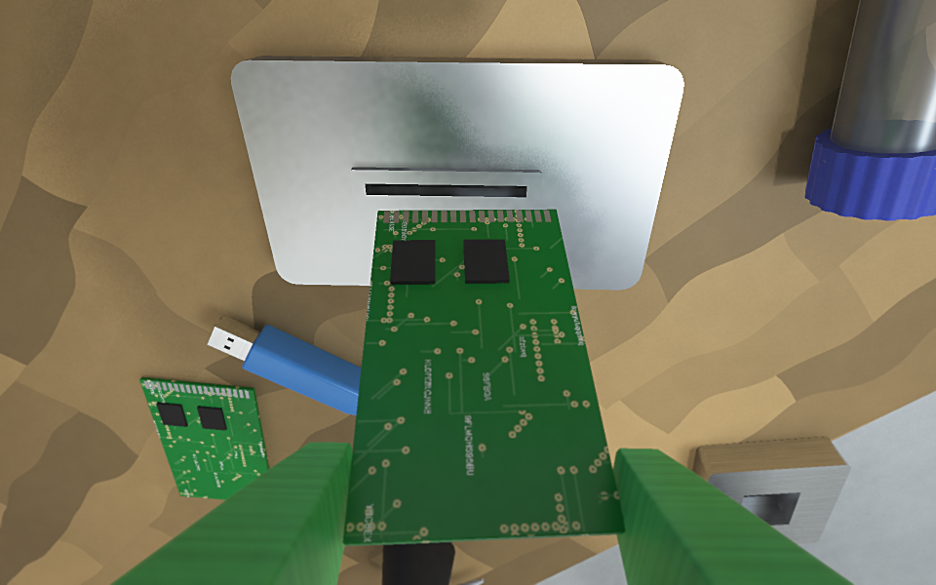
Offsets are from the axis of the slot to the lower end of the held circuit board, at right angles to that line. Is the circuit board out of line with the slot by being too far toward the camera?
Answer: Yes
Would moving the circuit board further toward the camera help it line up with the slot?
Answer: No
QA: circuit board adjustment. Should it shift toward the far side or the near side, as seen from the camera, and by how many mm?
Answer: Far side, 1.9 mm
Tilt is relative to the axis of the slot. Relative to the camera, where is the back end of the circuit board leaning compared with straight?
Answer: Away from the camera
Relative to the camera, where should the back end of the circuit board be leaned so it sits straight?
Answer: Toward the camera
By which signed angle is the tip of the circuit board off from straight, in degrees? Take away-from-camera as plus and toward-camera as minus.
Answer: -19.3°
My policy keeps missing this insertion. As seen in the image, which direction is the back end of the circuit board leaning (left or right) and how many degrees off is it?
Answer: Right, 6.5 degrees
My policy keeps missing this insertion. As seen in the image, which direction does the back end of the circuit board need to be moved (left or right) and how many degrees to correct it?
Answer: Left, 6.5 degrees
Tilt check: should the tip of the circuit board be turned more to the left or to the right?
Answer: right
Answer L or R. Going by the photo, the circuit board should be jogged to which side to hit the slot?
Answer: L
